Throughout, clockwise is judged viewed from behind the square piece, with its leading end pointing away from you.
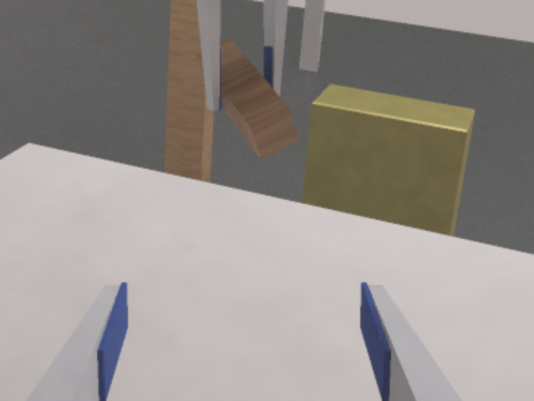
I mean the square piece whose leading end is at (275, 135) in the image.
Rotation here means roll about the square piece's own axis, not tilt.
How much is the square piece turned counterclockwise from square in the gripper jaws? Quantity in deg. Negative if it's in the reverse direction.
-25
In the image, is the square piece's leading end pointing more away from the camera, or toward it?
toward
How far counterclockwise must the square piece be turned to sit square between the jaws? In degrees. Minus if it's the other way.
+25
